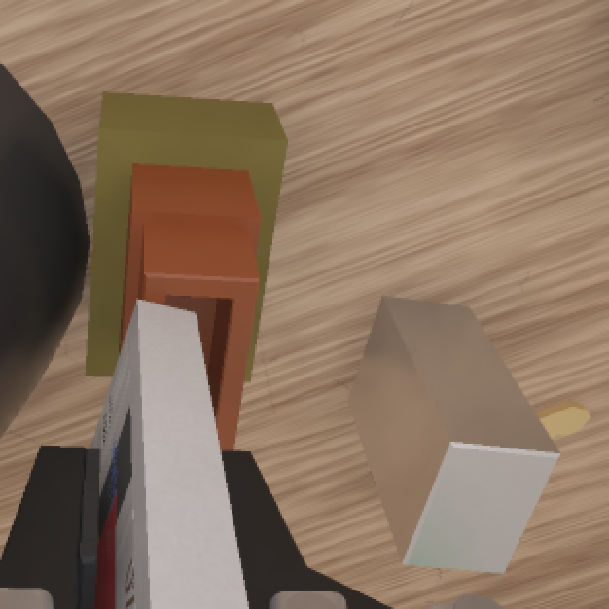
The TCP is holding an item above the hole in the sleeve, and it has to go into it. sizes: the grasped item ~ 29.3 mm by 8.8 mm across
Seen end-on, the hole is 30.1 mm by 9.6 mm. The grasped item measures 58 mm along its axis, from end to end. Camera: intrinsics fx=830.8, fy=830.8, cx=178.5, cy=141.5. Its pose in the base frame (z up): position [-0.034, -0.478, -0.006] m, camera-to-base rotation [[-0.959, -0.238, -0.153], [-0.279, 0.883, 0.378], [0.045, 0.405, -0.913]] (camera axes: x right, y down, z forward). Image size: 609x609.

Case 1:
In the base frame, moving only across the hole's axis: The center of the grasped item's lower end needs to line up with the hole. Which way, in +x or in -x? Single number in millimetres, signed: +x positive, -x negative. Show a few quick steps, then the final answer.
Move right ≈ 7.9 mm, along [-0.95, -0.31, 0.00]
Move away from the camera ≈ 1.0 mm, along [-0.31, 0.95, 0.00]
x: 7.9 × -0.95 + 1.0 × -0.31 = -7.8 mm
Answer: -7.8
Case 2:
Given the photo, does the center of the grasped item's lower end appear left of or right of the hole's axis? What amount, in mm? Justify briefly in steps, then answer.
Tip at (138, 387), hole at (190, 380)
Gap along the axis ≈ 2.1 mm
Pushed straight in, it lands at (138, 378)
Its miss has a component of 51.8 px left
Scale that way ≈ 6.53 px/mm
Offset = 51.8 / 6.53 = 7.9 mm
Answer: 7.9 mm left
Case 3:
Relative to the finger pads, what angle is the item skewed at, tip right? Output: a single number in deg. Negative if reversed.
0
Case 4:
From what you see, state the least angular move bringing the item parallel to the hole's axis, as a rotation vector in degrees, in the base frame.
[-7, -1, 0]
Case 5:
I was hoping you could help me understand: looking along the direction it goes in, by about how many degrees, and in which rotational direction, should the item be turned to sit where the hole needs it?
12° counterclockwise
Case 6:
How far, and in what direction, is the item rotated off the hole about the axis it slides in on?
12 degrees clockwise
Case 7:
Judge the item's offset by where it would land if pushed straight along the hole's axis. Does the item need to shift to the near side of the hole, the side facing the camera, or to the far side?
far
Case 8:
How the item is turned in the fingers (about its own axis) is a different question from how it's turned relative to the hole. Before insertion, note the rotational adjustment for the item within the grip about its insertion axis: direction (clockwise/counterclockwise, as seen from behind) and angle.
Counterclockwise, 12°
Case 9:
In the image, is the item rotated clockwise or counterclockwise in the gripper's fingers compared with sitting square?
clockwise
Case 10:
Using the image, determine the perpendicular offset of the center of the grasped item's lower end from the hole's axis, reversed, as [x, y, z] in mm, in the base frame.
[-7.8, -1.5, 0.0]
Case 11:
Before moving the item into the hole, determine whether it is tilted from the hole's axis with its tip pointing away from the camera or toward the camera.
away
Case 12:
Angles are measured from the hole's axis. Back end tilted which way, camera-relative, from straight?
Toward the camera.
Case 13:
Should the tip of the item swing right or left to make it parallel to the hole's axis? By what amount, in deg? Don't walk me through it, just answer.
2 degrees right
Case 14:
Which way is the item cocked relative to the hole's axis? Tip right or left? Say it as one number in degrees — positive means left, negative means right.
2
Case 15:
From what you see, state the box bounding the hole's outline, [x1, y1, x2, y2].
[151, 296, 232, 455]
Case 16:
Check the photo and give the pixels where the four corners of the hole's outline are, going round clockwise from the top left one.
(167, 296), (232, 299), (211, 455), (151, 453)
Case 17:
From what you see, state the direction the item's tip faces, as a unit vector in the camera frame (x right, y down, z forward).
[-0.07, -0.29, 0.96]
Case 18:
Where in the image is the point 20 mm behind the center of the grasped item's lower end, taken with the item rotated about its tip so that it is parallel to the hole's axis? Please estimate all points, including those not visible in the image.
(138, 491)
